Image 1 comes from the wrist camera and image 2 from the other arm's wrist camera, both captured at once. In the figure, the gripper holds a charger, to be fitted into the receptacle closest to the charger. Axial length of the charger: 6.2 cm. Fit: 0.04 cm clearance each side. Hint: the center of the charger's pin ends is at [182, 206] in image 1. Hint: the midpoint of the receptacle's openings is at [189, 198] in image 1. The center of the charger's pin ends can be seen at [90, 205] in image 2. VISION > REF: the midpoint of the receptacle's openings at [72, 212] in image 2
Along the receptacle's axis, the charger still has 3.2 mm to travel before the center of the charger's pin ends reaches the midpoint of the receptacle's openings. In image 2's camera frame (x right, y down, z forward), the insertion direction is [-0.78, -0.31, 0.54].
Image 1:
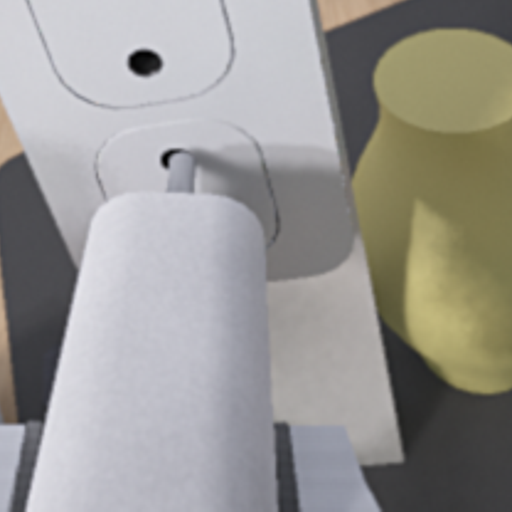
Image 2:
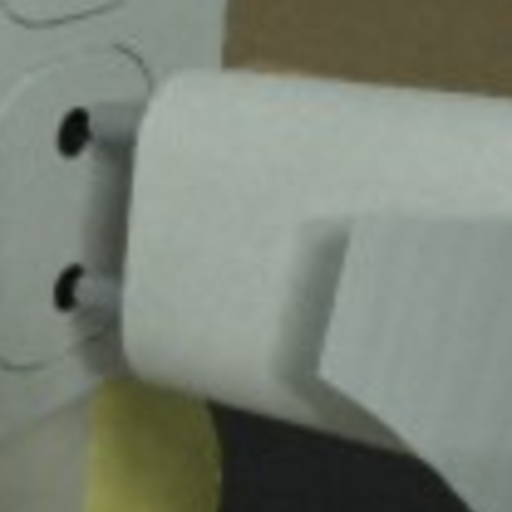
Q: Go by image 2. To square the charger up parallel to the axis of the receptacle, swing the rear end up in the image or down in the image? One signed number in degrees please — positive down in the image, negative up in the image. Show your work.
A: Tip at [90, 205]
30 mm back along its center line: [323, 248]
If it were straight, that would be at [320, 286]
The difference has a component of 36.2 px up in the image
At about 10.03 px/mm, that's 36.2 / 10.03 = 3.6 mm
Its rear end leans asin(3.6 / 30) = 7° that way, so its tip points down in the image
Answer: 7
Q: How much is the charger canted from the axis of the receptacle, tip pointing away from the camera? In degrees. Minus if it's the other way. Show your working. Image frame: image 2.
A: If it were straight, the charger would be seen about 54° from end-on
It's seen about 51° from end-on
Its rear end leans 54 - 51 = 3° towards the camera, so its tip points away from the camera
Answer: 3
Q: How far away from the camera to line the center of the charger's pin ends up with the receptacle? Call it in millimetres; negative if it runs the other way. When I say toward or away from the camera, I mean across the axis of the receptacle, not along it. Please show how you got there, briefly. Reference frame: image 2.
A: Image 2: tip at [90, 205], receptacle at [72, 212]
Image 1: tip at [182, 206], receptacle at [189, 198]
Let g be the gap along the axis, d the offset away from image 2's camera, and s the offset downward in image 2
s ≈ -1.4 mm
In image 2 it looks 1.7 mm out along the axis: 0.8 g + 0.6 d = 1.7
In image 1 it looks -1.0 mm across the axis (right is positive): 0.97 d - 0.23 s = -1.0
Solving: g = 3.1 mm, d = -1.4 mm
Answer: 1.4
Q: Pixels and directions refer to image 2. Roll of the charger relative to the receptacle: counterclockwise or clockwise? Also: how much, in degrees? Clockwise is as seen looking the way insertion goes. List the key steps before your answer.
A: Across its tip, its midline runs from [82, 307] to [99, 101]
Matched to the receptacle, that would run from [97, 302] to [83, 104]
So it's rolled about 13° clockwise
Answer: Clockwise, 13 degrees
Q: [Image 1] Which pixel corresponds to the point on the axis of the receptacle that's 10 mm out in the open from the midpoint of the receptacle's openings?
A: [187, 246]
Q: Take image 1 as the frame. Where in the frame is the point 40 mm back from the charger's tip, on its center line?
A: [164, 430]
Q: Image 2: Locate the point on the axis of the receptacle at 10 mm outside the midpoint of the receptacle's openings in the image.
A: [141, 237]
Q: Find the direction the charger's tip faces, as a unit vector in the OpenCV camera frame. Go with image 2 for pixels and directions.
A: [-0.78, -0.18, 0.59]
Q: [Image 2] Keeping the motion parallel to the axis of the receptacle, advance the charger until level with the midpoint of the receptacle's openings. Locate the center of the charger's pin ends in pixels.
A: [69, 198]
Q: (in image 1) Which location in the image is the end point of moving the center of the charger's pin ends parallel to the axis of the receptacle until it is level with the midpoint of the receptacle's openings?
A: [183, 191]
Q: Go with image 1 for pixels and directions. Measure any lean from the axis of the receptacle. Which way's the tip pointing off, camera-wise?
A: Away from the camera.
